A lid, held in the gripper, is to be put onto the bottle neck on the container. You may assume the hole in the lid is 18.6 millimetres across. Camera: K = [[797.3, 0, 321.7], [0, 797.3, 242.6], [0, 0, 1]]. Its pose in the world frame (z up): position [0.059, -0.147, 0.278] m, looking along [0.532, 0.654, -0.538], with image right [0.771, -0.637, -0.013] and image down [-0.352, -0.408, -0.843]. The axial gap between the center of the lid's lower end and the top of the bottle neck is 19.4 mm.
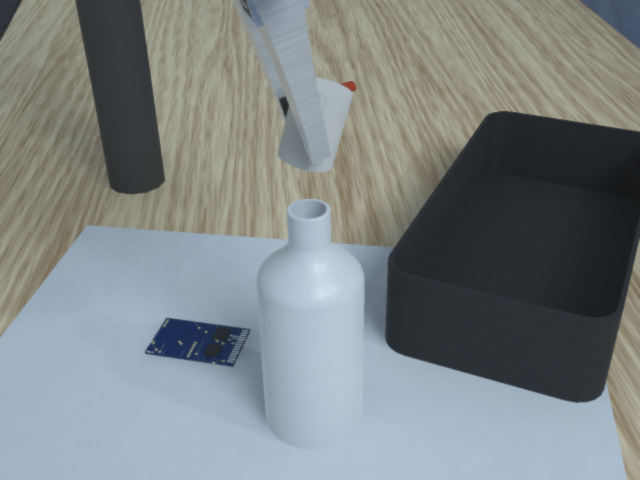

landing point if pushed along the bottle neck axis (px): (306, 201)
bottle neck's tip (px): (308, 209)
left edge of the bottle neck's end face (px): (286, 209)
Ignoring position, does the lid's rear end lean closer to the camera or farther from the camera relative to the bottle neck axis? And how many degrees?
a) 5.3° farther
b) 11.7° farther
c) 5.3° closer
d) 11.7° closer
a
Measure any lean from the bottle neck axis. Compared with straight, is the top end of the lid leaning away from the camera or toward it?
Away
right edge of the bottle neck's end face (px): (330, 208)
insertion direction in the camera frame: [0.01, 0.84, 0.54]
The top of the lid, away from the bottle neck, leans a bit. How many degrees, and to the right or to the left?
15.6° to the right
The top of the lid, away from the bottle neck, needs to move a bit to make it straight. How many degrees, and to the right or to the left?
15.6° to the left
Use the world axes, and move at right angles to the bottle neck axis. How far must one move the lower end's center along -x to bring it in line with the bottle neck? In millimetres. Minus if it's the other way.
+3.0
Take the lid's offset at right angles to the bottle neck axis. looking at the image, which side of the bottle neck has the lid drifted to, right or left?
left
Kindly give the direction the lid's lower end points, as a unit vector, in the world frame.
[-0.27, 0.09, -0.96]
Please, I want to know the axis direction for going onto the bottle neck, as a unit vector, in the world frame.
[0.00, 0.00, -1.00]
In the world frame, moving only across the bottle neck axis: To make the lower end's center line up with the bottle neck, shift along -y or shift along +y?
-y
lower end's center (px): (304, 159)
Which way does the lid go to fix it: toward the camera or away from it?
Toward the camera, 6.1 mm.
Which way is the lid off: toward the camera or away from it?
Away from the camera, 6.1 mm.
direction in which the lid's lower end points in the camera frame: [-0.25, 0.86, 0.44]
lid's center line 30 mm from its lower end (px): (323, 89)
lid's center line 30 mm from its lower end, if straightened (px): (302, 89)
